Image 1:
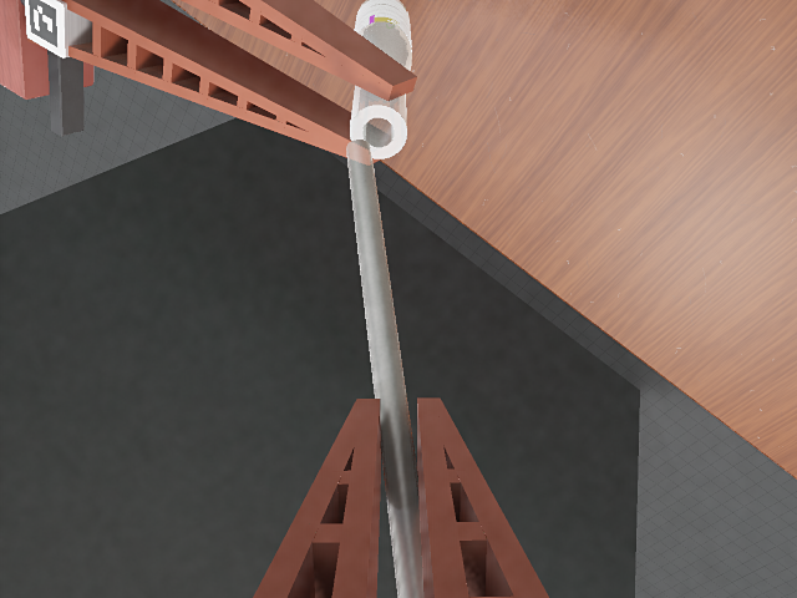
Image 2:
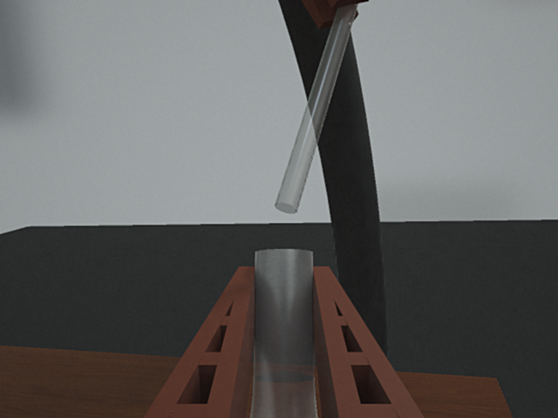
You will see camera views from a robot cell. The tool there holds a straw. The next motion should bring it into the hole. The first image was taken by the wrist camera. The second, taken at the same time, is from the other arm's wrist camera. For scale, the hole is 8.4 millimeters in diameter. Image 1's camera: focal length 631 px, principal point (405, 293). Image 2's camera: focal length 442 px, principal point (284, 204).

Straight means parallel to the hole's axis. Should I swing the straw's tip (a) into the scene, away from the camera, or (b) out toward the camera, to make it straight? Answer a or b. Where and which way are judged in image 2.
a
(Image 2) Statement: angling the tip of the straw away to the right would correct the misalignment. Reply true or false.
true
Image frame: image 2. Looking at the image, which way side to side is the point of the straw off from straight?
Left
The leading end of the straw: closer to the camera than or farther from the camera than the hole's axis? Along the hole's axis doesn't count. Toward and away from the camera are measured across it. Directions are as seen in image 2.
Closer
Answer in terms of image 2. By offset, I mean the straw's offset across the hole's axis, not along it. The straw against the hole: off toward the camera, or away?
toward the camera
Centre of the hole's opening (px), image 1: (378, 132)
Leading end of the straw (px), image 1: (358, 148)
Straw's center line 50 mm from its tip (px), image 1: (381, 322)
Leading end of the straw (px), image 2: (285, 208)
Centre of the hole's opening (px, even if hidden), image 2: (284, 252)
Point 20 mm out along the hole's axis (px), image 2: (284, 179)
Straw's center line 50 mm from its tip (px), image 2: (330, 64)
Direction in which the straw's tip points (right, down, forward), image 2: [-0.27, 0.87, -0.41]
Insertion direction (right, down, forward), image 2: [0.00, 0.98, -0.22]
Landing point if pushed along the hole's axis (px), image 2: (286, 250)
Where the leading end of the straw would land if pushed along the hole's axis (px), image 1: (360, 129)
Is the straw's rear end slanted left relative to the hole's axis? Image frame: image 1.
No
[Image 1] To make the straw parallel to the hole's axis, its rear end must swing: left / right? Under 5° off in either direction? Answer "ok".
Left
